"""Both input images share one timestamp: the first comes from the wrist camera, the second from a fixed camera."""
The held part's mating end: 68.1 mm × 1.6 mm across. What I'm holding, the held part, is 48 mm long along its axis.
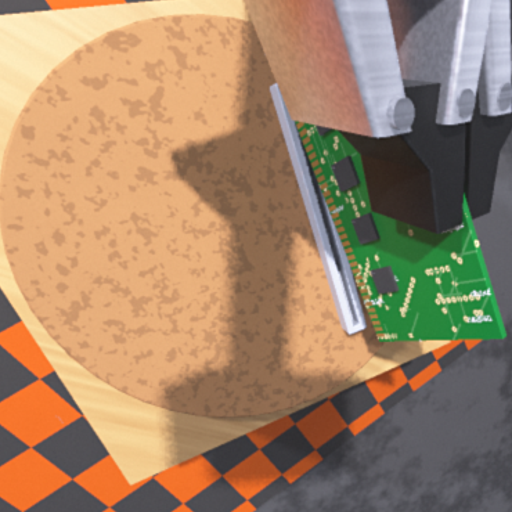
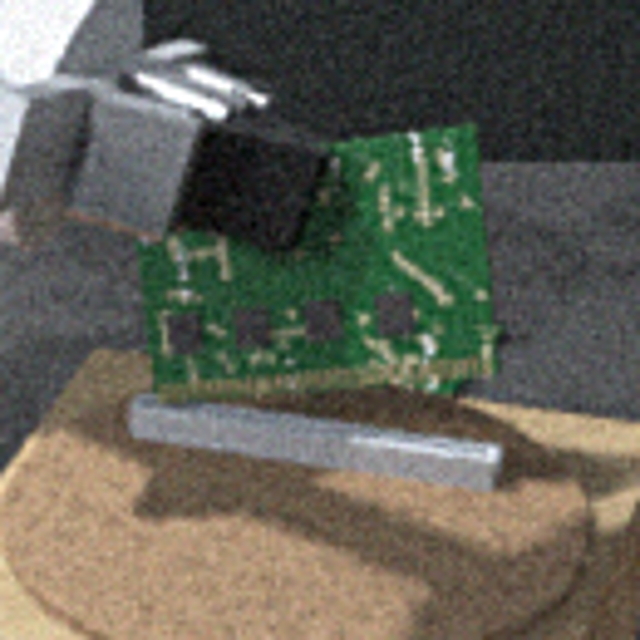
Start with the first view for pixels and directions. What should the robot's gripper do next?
Tilt the held part's back end 21° toward the bottom of the picture and 6° nearer to the camera, pivoting on its leading end. Move the held part 1.2 mm toward the top of the picture and 1.0 mm nearer to the camera. Then guide it straight in.
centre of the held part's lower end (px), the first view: [338, 230]
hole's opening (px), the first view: [327, 221]
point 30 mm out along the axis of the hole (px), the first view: [367, 235]
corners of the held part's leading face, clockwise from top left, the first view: [289, 109], [294, 108], [381, 335], [377, 337]
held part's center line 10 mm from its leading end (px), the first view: [358, 223]
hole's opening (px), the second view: [311, 425]
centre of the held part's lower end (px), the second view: [321, 390]
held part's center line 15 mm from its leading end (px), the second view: [313, 315]
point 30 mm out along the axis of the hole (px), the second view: [319, 291]
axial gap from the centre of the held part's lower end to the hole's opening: 8.2 mm
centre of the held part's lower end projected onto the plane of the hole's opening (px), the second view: [319, 426]
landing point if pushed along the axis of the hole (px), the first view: [329, 227]

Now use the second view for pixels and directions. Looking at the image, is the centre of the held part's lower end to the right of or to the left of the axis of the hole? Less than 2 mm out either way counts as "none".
none

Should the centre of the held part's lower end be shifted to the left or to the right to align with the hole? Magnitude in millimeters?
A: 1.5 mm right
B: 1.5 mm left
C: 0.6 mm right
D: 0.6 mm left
B

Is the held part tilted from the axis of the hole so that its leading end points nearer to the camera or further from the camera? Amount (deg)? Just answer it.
20° nearer

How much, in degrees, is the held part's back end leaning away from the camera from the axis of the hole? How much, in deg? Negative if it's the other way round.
+20
